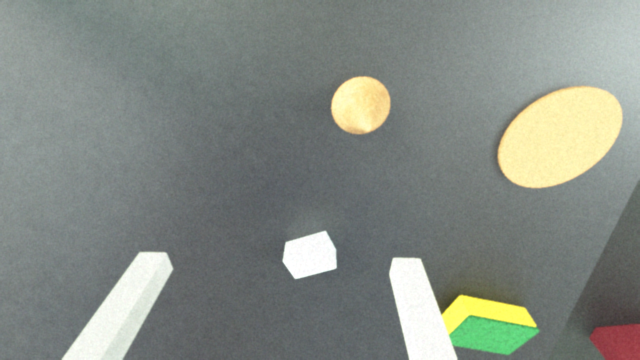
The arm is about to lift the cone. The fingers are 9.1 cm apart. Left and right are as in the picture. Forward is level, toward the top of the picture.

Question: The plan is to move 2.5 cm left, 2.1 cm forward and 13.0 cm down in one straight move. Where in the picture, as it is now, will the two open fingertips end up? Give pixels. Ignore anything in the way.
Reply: (208, 106) and (327, 109)

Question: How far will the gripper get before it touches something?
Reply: All the way

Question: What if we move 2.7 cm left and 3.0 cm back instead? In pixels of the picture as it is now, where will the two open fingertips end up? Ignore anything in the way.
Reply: (133, 302) and (325, 306)

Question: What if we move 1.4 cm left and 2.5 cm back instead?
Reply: (155, 295) and (352, 300)

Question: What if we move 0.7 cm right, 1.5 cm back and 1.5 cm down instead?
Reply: (209, 256) and (396, 260)
